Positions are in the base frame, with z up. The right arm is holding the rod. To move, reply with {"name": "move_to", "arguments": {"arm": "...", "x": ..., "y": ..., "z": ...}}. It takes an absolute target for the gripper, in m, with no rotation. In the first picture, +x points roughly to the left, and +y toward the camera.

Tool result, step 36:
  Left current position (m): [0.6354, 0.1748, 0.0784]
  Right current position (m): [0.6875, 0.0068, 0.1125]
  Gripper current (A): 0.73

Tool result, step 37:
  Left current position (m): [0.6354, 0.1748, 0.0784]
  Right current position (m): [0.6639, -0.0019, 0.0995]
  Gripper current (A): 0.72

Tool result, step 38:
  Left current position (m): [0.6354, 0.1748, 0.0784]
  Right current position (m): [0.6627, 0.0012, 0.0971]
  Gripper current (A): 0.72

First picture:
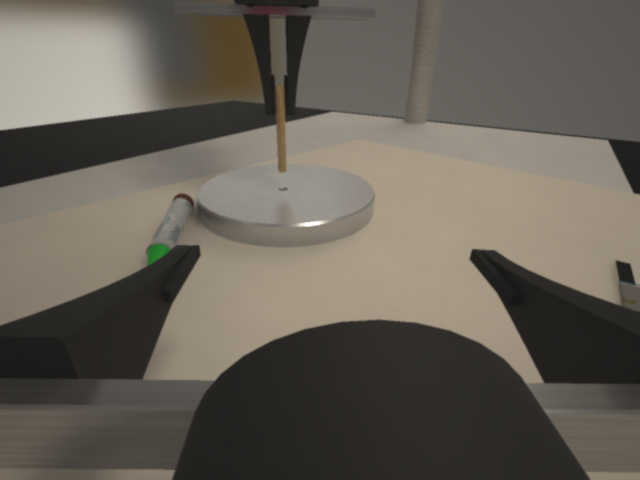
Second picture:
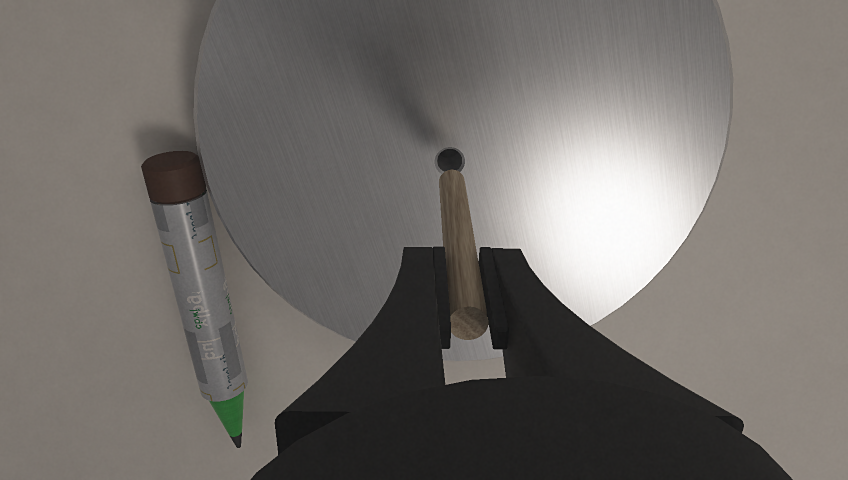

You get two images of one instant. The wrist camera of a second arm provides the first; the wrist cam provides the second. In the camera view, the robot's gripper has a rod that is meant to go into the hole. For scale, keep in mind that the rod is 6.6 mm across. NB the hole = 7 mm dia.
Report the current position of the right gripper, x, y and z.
[0.6627, 0.0012, 0.0971]
